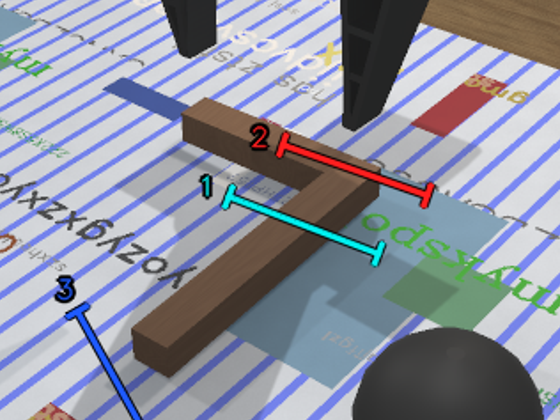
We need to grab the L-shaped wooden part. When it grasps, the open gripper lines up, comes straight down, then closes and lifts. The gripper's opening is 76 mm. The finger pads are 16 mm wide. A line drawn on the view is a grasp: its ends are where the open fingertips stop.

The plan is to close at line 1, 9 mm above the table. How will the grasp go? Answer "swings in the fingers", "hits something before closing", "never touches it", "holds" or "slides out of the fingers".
holds
